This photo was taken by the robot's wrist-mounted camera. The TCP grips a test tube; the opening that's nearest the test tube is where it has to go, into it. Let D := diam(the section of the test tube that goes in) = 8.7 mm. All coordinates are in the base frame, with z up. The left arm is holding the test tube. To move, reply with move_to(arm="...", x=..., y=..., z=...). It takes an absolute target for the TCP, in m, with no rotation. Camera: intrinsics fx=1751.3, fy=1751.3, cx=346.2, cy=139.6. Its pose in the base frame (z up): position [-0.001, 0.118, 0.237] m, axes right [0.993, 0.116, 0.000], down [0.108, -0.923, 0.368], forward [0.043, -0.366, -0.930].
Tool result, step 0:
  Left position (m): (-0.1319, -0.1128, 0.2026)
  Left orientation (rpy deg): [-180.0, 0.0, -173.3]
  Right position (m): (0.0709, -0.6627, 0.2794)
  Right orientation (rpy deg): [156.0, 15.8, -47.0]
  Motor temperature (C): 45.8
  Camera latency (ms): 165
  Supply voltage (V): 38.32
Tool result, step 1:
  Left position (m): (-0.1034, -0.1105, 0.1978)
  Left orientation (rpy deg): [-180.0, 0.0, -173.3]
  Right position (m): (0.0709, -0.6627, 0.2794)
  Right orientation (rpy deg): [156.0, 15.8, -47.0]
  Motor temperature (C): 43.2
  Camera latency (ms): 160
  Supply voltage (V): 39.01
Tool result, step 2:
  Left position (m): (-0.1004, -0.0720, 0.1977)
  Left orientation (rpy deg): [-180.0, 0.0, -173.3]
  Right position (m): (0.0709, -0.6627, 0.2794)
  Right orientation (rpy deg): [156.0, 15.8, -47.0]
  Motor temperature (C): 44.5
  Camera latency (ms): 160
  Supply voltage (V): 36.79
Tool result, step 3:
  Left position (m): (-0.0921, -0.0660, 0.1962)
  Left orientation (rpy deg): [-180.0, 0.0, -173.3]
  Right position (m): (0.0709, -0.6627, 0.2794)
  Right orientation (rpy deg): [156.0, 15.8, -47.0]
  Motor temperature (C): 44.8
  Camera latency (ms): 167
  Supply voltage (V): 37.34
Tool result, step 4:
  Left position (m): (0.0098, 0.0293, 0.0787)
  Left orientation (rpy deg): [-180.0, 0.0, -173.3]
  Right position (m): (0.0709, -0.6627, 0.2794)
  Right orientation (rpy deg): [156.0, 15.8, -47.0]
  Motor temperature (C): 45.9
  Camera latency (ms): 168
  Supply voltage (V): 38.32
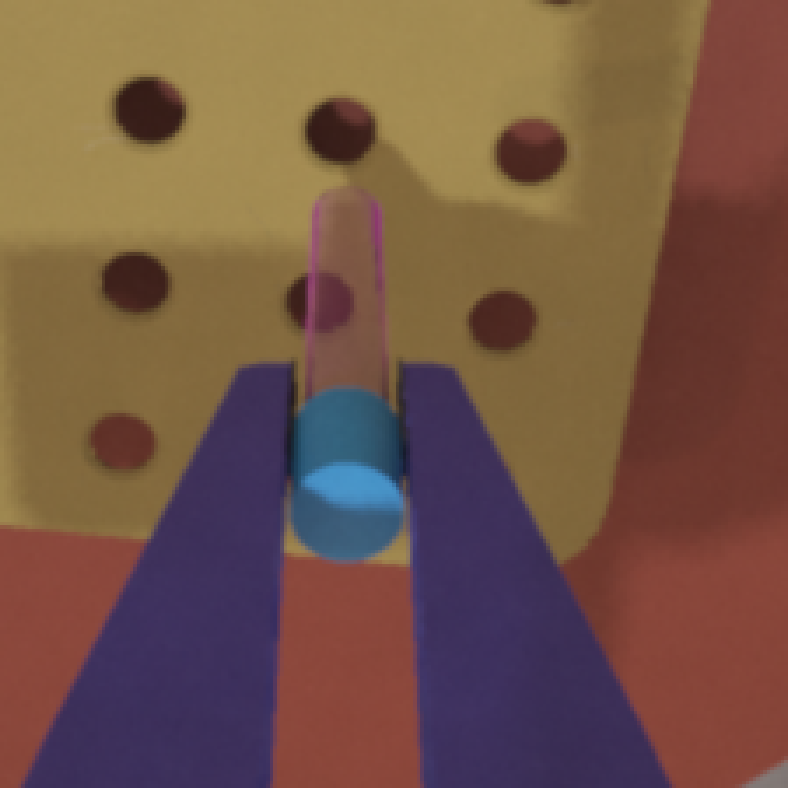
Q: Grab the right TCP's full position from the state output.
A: (0.0709, -0.6627, 0.2794)

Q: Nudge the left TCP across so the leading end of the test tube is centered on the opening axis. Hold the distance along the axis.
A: move_to(arm="left", x=0.0090, y=0.0292, z=0.0787)

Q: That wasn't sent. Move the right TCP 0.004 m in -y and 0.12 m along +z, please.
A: move_to(arm="right", x=0.0709, y=-0.6667, z=0.3994)
